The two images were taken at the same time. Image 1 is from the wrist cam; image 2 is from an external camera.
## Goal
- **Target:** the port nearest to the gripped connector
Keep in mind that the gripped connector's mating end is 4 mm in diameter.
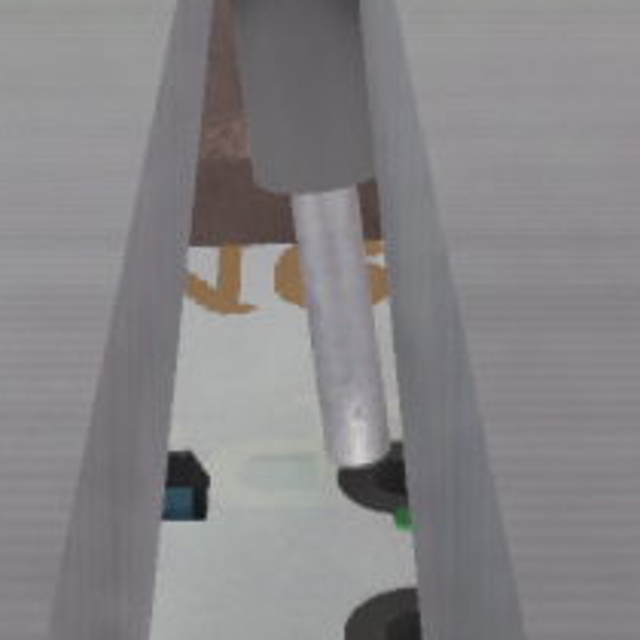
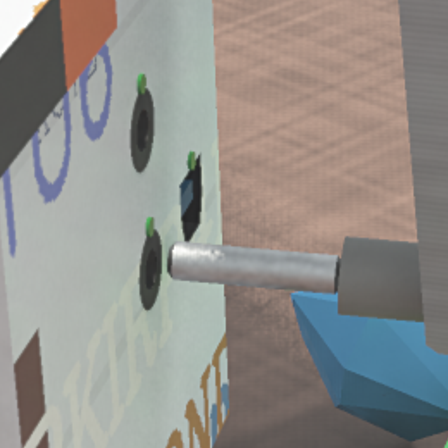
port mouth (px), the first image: (406, 476)
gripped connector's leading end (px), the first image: (360, 458)
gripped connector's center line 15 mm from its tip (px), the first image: (327, 217)
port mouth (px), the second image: (150, 269)
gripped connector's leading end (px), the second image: (169, 260)
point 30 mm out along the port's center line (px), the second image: (439, 294)
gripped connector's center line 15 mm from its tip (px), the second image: (313, 272)
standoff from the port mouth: 0.0012 m
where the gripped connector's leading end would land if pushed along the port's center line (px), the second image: (158, 259)
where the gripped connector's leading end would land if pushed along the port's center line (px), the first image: (360, 477)
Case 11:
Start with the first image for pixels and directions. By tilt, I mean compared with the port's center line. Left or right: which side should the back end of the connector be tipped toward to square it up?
Right
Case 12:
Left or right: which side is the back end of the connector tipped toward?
Left
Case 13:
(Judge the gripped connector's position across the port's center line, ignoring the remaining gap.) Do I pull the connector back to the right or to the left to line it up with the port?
right
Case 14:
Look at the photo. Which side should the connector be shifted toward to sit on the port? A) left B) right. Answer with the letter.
B
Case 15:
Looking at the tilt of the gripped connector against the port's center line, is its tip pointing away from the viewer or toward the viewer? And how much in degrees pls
toward, 3°
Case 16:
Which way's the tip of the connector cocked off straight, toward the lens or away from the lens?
Toward
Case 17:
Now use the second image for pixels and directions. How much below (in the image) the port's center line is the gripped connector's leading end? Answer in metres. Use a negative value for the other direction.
-0.0012
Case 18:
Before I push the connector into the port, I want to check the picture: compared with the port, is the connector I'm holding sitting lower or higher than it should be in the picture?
higher
